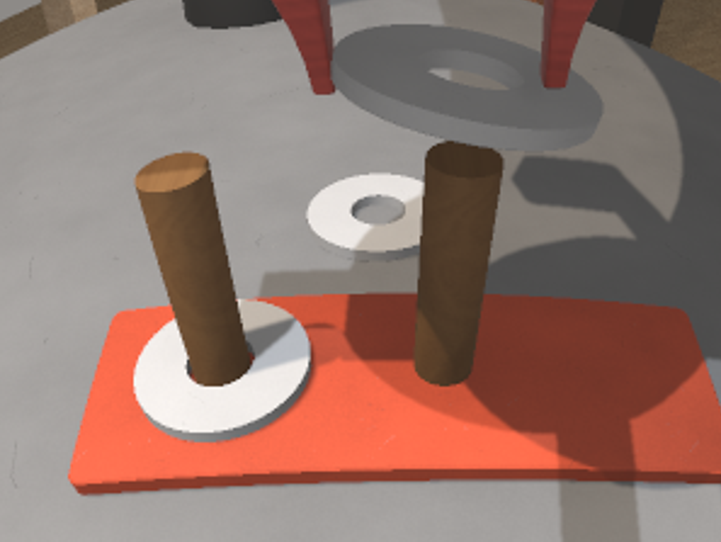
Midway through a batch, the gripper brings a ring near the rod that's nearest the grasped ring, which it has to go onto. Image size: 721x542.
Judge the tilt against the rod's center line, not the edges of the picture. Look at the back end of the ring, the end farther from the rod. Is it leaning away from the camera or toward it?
Away
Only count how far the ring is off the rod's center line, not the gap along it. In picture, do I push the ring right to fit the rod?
Yes
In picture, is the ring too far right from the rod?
No
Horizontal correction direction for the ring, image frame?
right
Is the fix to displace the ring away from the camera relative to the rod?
Yes
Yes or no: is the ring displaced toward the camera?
Yes
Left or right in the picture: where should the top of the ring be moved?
Left
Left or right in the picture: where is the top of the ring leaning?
Right
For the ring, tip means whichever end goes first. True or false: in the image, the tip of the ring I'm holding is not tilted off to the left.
False
